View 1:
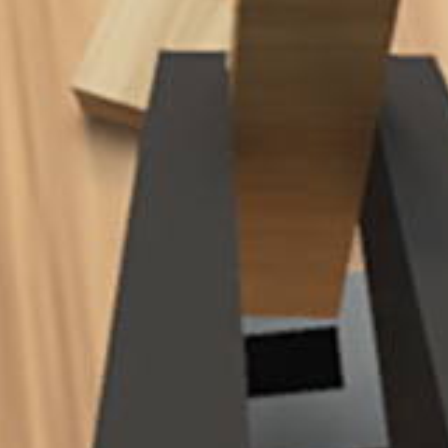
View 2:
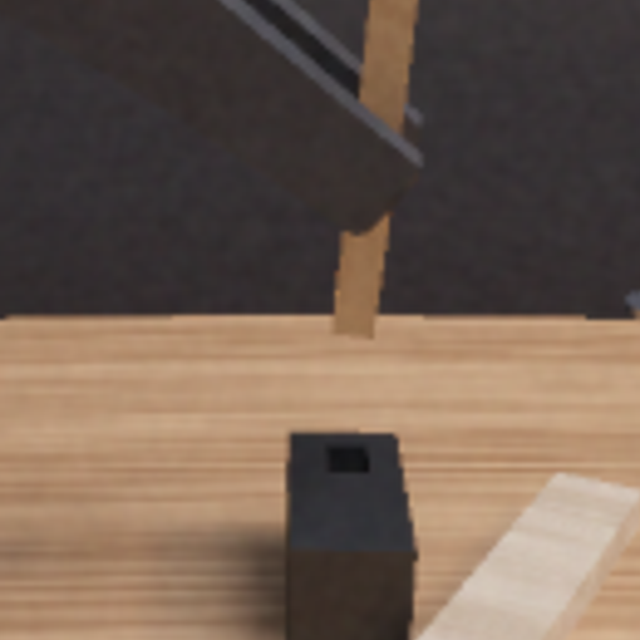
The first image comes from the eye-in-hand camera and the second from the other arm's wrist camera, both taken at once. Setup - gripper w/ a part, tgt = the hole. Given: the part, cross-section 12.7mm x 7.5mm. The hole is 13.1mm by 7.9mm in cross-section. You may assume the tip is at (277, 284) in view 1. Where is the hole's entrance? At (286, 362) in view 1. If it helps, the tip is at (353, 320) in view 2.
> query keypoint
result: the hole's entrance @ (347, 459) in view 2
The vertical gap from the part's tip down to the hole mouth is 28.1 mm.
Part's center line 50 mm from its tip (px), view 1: (307, 44)
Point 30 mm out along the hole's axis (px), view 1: (259, 279)
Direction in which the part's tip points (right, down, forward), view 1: [0.02, 0.56, 0.82]
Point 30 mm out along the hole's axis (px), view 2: (353, 307)
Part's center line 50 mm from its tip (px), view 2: (386, 58)
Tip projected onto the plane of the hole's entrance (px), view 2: (347, 462)
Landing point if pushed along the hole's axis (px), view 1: (300, 361)
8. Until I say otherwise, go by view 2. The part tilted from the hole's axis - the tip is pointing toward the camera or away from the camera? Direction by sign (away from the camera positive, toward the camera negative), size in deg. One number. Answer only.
9
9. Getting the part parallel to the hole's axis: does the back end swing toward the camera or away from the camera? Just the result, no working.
Away
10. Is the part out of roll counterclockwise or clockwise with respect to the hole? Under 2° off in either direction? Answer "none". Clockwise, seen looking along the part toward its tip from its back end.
Clockwise
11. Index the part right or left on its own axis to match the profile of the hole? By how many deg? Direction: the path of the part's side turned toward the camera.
Right, 5°
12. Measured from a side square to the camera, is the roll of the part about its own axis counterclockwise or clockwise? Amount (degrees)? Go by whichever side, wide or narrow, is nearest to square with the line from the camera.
Hard to tell from this view: somewhere between 15° clockwise and 18° counterclockwise. I'd look again from closer, or from another side.
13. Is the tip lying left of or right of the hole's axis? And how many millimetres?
0.0 mm
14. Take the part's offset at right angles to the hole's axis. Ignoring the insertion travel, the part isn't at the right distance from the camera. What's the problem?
It's too close to the camera.
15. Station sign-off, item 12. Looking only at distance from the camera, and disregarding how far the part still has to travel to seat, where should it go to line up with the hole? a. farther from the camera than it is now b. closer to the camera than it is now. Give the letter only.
a
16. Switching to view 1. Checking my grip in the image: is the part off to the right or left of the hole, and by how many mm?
Right, 1.6 mm
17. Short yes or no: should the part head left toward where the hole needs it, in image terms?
Yes
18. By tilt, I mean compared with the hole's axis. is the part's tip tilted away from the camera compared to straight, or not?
no
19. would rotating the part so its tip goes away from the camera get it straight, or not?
yes
